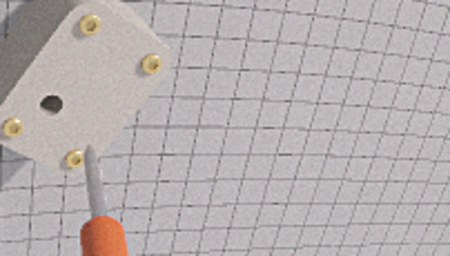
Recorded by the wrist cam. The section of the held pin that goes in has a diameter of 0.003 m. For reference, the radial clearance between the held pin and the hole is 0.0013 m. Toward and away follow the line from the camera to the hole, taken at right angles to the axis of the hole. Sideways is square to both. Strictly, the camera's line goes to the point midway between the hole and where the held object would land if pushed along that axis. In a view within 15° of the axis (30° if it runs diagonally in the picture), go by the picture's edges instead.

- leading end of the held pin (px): (88, 144)
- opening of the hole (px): (51, 105)
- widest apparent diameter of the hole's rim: 24 px
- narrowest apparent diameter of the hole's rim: 20 px
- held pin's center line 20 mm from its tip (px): (97, 201)
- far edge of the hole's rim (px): (55, 114)
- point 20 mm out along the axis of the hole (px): (70, 146)
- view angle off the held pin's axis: 30°
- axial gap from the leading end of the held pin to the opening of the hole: 32.9 mm
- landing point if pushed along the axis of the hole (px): (54, 77)

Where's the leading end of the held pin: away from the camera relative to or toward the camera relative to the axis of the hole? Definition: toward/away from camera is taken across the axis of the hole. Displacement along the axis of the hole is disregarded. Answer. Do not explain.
toward

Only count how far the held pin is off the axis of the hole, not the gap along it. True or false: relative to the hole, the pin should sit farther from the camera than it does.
True

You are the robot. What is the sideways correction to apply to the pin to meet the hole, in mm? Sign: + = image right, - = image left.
-3.6 mm

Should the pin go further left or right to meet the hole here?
left

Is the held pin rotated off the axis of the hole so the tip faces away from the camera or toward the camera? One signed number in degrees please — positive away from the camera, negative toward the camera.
4

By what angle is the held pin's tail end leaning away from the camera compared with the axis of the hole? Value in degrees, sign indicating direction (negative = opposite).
-4
